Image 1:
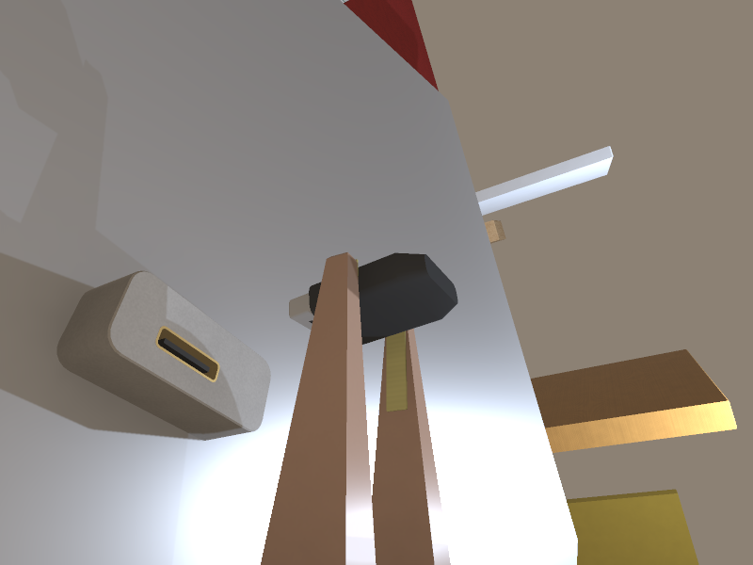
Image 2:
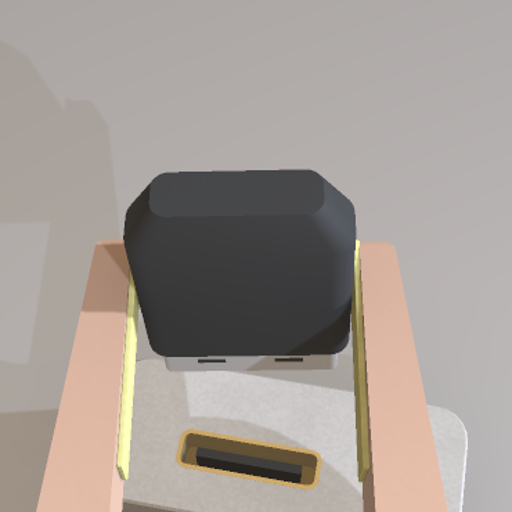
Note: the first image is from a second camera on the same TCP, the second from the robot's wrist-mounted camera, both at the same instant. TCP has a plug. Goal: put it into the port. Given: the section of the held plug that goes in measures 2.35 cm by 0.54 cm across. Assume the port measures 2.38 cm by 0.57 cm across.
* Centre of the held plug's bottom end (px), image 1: (315, 324)
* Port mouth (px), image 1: (189, 355)
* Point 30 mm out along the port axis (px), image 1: (269, 332)
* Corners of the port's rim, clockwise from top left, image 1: (162, 327), (218, 365), (214, 381), (156, 343)
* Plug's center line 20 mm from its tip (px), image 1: (380, 301)
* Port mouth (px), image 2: (248, 458)
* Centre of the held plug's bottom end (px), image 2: (251, 354)
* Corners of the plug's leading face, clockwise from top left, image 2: (168, 338), (335, 335), (337, 370), (165, 372)
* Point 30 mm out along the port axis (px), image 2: (245, 390)
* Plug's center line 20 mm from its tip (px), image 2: (244, 276)
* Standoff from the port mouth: 44.8 mm
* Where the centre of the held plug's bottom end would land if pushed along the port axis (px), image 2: (255, 463)
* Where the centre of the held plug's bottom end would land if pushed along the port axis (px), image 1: (192, 359)

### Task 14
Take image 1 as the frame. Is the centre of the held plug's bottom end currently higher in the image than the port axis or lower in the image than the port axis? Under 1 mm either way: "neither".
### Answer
Lower

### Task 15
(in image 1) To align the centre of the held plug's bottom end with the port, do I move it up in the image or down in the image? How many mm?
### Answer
1.3 mm up

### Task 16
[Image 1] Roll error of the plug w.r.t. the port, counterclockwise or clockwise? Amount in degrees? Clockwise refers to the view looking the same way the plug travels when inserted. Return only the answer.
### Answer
10 degrees counterclockwise

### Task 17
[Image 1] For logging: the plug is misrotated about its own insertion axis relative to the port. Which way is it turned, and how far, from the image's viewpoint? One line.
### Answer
counterclockwise 10 degrees

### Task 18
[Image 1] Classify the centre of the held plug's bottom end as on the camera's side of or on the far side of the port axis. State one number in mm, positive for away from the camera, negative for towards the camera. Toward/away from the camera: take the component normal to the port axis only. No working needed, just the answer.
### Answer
0.6

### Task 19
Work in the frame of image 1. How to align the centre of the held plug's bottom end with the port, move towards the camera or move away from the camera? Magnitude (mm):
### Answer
0.6 mm towards

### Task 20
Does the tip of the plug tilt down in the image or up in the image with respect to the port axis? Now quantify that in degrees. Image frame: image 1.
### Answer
3 degrees down

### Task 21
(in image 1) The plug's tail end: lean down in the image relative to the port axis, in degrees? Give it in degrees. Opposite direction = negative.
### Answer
-3
